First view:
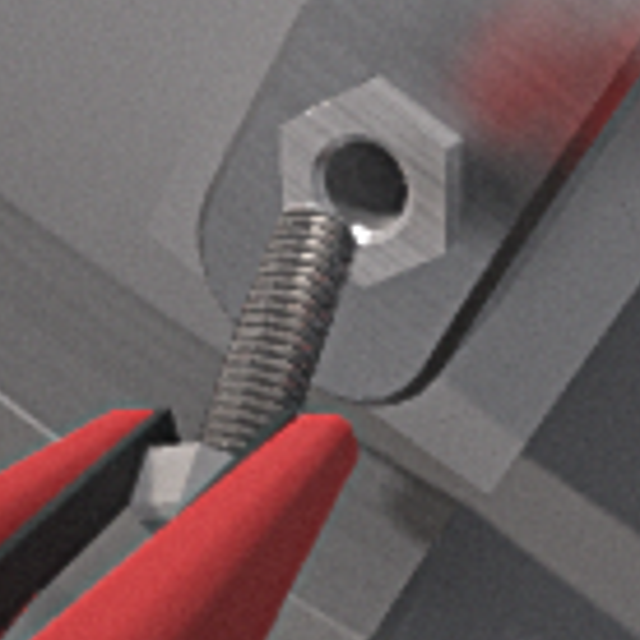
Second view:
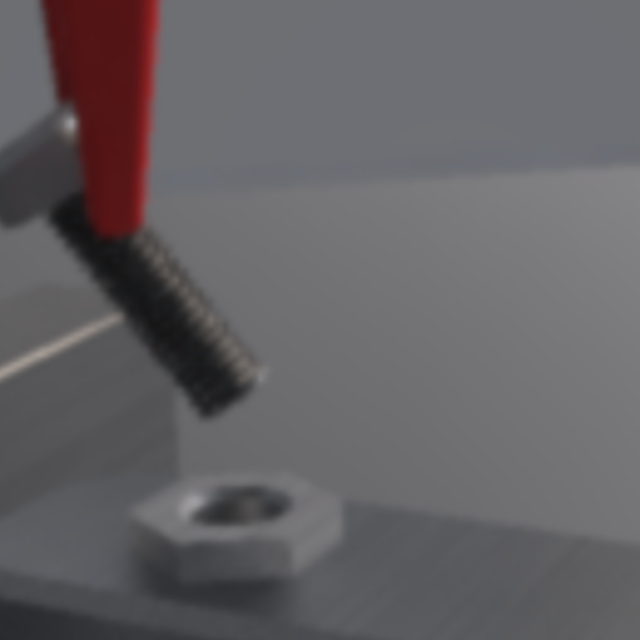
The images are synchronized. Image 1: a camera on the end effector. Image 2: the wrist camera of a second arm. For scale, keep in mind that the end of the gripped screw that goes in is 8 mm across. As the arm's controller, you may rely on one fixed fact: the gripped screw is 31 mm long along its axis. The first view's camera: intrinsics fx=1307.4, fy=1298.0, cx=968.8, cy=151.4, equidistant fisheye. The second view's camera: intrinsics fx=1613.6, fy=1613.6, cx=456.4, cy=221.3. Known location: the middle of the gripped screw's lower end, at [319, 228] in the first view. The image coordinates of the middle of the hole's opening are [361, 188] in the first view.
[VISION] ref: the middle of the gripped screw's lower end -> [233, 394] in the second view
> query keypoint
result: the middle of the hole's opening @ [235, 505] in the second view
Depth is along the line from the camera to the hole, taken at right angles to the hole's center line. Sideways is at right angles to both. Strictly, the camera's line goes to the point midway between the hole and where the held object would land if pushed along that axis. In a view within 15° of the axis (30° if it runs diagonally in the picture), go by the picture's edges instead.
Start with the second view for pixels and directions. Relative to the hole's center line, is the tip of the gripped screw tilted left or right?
Right
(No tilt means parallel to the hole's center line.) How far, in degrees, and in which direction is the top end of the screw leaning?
34° to the left
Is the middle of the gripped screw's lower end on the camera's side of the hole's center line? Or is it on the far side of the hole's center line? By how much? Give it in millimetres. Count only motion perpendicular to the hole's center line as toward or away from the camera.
1 mm to the camera's side
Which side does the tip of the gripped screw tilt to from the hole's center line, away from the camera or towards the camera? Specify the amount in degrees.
2° away
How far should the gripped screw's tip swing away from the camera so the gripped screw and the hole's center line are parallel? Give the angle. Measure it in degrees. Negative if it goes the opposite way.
-2
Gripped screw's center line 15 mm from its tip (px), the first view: [267, 372]
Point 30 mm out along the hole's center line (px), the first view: [201, 304]
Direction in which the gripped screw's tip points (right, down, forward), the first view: [0.03, -0.77, 0.64]
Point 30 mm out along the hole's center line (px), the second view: [225, 203]
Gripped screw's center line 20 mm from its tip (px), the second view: [104, 231]
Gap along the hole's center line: 12 mm
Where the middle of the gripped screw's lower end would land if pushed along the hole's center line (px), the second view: [237, 510]
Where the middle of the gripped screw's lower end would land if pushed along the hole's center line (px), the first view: [373, 189]
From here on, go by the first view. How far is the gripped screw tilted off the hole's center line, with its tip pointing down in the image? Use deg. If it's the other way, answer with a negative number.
-28
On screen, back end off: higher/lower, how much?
Lower, 28°
